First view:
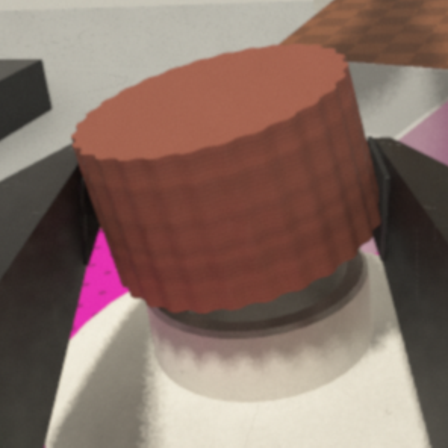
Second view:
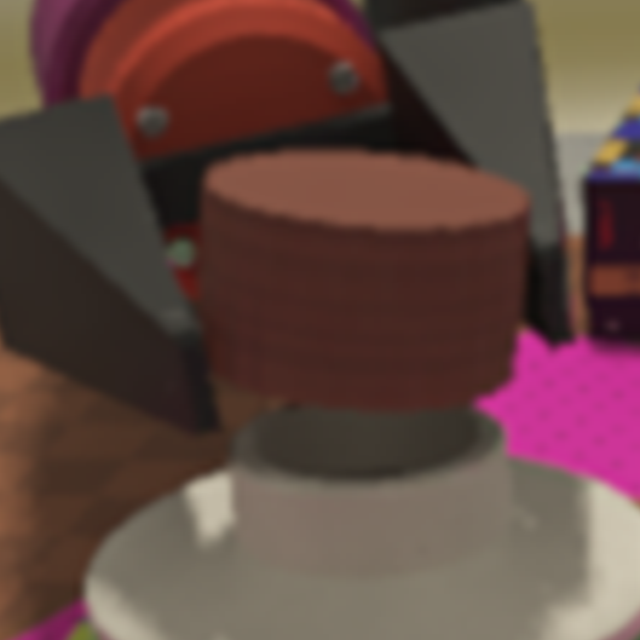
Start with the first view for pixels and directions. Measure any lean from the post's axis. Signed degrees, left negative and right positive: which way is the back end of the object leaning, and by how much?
-8°
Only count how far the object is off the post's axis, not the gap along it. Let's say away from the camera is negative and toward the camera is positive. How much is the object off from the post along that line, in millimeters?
+5 mm
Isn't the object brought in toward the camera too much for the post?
Yes
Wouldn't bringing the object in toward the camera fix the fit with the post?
No
